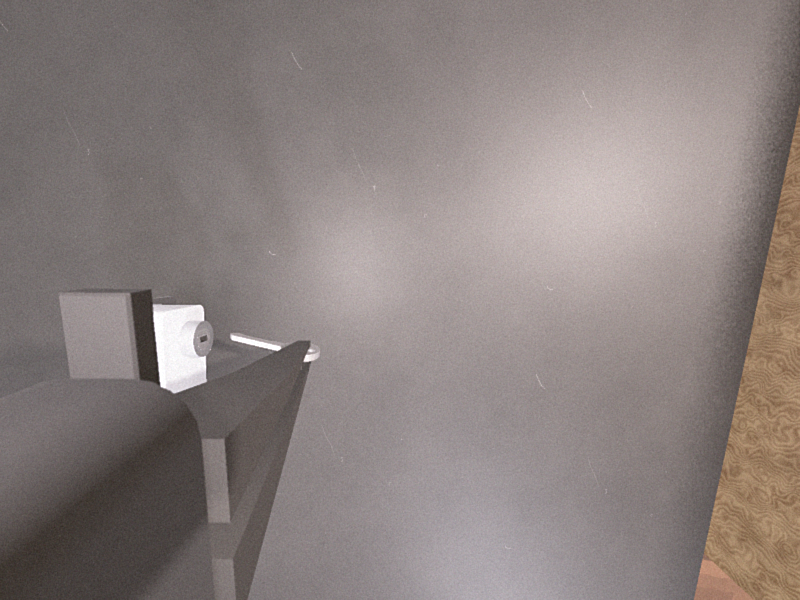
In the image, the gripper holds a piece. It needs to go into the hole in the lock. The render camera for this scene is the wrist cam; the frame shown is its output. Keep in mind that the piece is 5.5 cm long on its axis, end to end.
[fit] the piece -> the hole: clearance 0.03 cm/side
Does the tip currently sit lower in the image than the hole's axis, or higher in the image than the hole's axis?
Higher
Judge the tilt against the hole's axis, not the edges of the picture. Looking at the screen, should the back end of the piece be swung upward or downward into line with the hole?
upward
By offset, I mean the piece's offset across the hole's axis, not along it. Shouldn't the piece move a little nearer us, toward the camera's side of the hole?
Yes
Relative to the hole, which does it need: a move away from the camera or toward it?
toward
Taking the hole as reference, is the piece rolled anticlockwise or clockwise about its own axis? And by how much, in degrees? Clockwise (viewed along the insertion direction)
Can't tell exactly from this view: probably between 13° clockwise and 24° anticlockwise. I'd look again from closer, or from another side.
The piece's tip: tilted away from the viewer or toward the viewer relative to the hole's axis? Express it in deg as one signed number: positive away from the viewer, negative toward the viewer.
10
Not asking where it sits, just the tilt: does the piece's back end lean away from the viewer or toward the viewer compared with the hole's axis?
Toward
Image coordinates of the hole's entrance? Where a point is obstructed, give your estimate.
(203, 338)
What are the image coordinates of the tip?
(231, 335)
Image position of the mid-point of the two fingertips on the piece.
(305, 350)
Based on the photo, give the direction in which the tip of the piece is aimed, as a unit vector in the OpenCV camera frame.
[-0.96, -0.18, 0.20]
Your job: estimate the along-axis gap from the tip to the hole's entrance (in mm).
14.0
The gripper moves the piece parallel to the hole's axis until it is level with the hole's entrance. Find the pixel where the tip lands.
(207, 335)
